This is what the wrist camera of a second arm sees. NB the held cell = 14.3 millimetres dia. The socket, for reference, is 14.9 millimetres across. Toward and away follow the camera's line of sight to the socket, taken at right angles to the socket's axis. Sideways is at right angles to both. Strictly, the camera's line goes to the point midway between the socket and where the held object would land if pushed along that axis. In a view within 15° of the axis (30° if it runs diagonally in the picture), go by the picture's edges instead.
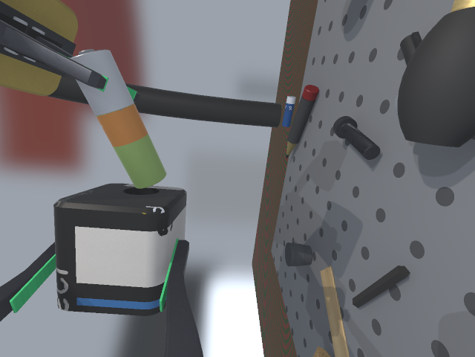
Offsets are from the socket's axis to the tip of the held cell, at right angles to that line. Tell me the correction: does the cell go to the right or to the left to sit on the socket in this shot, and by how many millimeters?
To the left, 3.7 millimeters

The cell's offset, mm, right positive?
3.7 mm

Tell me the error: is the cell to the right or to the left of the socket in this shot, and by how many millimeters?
To the right, 3.7 millimeters

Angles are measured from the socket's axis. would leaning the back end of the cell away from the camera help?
yes

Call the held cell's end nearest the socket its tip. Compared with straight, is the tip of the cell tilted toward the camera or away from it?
The tip is tilted 13° away from the camera.

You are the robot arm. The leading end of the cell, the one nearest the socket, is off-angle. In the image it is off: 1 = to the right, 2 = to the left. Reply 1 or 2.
1
